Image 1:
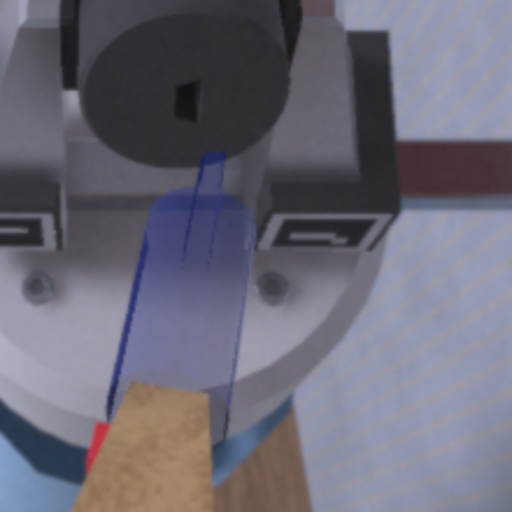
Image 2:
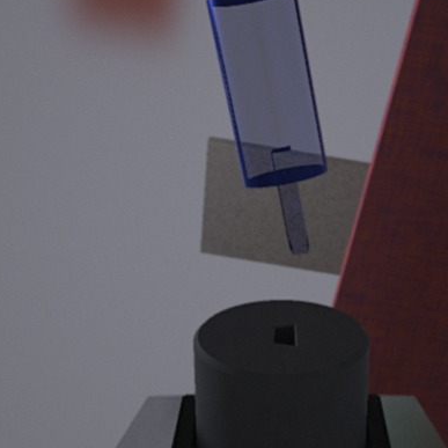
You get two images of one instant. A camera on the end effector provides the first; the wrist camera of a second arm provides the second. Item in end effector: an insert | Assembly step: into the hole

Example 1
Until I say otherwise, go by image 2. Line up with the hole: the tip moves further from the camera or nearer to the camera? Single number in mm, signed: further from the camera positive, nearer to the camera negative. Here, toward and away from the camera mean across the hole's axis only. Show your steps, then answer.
Image 2: tip at (300, 249), hole at (284, 334)
Image 1: tip at (213, 166), hole at (187, 102)
Let g be the gap along the axis, d the offset away from image 2's camera, and s the offset to the right in image 2
s ≈ 1.8 mm
In image 2 it looks 9.7 mm out along the axis: 0.9 g + 0.43 d - 0.01 s = 9.7
In image 1 it looks 6.1 mm out along the axis: 0.65 g - 0.75 d + 0.11 s = 6.1
Solving: g = 10.3 mm, d = 1.1 mm
=> -1.1

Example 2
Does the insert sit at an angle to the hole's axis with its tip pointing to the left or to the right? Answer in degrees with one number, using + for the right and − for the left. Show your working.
Tip at (300, 249)
20 mm back along its center line: (267, 78)
If it were straight, that would be at (301, 74)
The difference has a component of 34.5 px to the left
At about 9.12 px/mm, that's 34.5 / 9.12 = 3.8 mm
Its back end leans asin(3.8 / 20) = 11° that way, so its tip points to the right
=> 11

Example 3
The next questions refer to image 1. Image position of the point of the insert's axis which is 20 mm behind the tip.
(182, 329)

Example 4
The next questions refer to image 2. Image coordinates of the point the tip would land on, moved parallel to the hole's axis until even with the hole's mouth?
(299, 330)

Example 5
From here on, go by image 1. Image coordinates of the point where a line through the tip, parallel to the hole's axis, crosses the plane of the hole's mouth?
(206, 94)

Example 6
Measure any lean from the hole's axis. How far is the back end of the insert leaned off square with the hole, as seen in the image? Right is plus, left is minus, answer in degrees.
-11°

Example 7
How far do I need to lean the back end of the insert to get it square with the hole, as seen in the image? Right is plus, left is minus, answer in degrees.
11°
